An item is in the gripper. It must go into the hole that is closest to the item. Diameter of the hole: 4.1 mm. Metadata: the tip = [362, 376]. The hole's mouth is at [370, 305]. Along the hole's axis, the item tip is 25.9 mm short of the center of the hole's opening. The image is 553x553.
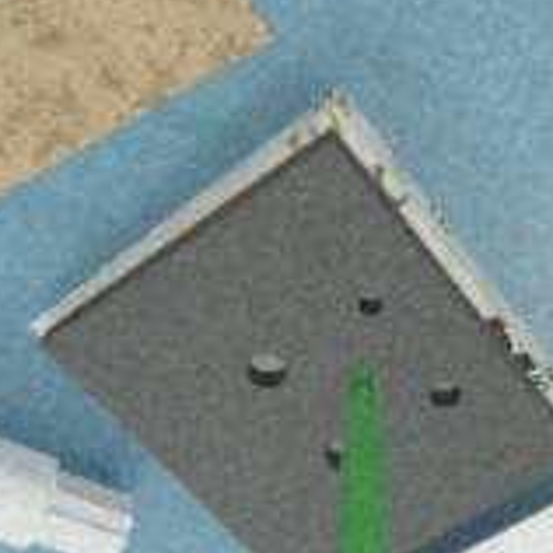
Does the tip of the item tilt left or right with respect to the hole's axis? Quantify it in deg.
0.1° right

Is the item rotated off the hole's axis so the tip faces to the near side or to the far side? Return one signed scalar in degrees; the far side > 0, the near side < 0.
-0.1

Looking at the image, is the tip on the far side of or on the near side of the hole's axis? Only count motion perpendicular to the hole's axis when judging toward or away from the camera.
near side

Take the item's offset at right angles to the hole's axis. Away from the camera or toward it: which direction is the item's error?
Toward the camera.
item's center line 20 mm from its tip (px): [362, 459]
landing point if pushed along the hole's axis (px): [362, 290]
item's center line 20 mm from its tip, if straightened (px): [362, 458]
